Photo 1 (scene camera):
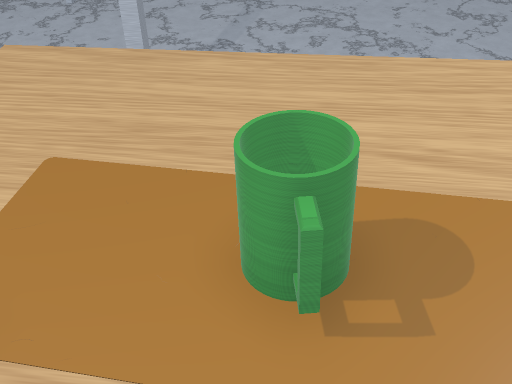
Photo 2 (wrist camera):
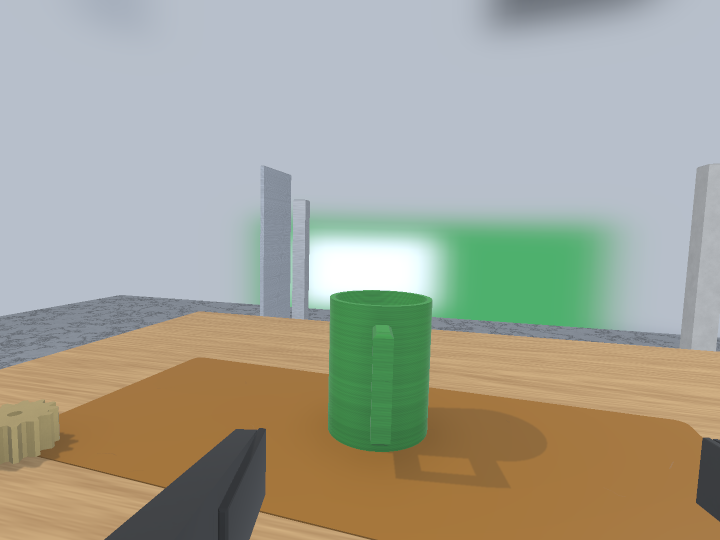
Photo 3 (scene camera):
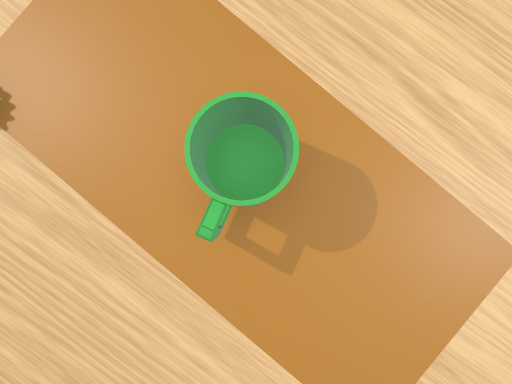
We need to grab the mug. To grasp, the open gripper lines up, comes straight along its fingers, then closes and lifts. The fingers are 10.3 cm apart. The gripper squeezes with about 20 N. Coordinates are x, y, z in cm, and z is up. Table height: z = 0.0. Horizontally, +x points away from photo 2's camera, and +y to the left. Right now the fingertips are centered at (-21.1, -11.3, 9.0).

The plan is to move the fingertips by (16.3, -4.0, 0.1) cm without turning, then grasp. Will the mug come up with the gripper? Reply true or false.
false

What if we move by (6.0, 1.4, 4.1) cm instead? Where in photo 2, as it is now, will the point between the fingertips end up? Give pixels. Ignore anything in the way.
(404, 270)

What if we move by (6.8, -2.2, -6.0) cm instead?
(480, 514)

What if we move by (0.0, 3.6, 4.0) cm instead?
(335, 294)

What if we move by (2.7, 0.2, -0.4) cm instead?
(450, 427)

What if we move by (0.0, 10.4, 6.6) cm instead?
(34, 174)

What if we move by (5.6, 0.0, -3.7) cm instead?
(434, 474)

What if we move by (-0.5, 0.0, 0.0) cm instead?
(489, 478)

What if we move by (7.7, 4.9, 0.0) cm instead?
(313, 360)
